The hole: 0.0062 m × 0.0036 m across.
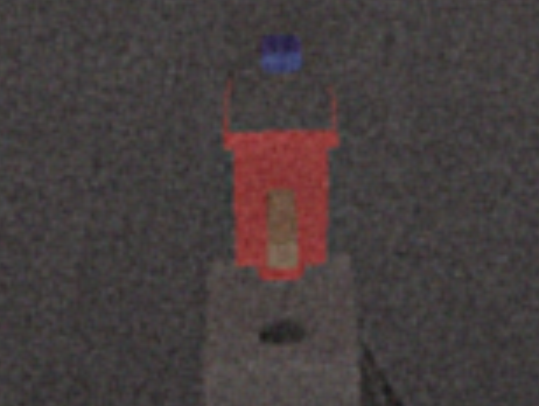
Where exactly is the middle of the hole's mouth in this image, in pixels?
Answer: [283, 331]

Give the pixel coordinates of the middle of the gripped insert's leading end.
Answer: [280, 271]

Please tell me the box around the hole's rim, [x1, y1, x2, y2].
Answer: [258, 320, 308, 343]

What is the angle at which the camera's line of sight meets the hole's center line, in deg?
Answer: 45

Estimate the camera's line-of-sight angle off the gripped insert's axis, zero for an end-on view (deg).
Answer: 47

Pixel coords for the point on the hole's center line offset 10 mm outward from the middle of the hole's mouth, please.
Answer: [280, 268]

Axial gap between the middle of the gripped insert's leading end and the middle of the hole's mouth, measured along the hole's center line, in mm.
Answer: 8.0 mm

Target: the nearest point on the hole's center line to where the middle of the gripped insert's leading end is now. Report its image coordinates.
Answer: [281, 281]

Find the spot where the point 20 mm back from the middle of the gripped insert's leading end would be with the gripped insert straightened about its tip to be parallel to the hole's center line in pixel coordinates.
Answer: [274, 137]

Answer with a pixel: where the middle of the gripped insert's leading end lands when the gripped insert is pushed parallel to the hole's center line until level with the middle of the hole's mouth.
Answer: [283, 320]

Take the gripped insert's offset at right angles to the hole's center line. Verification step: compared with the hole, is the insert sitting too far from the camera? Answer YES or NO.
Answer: YES

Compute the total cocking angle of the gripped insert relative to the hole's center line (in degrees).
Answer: 2
